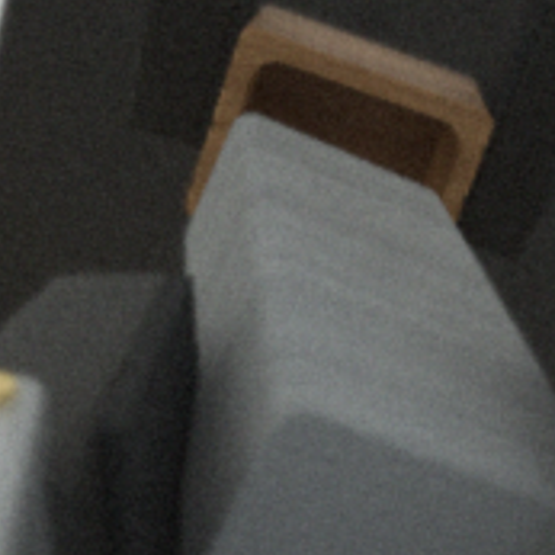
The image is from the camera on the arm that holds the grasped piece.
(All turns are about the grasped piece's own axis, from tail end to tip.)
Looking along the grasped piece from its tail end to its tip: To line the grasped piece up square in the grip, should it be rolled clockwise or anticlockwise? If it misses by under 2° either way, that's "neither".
Anticlockwise
